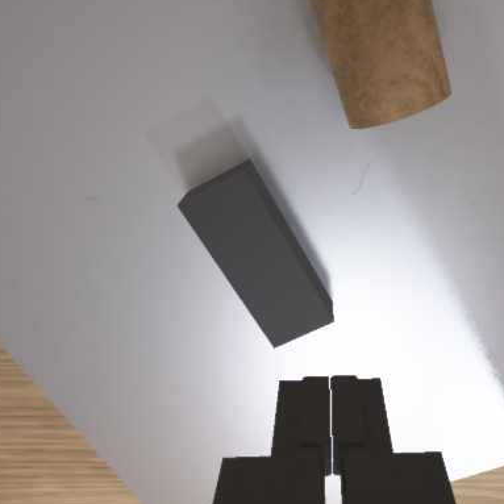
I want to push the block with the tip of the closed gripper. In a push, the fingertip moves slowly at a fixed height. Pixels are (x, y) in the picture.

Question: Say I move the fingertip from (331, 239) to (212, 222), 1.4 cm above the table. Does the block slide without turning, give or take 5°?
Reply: No
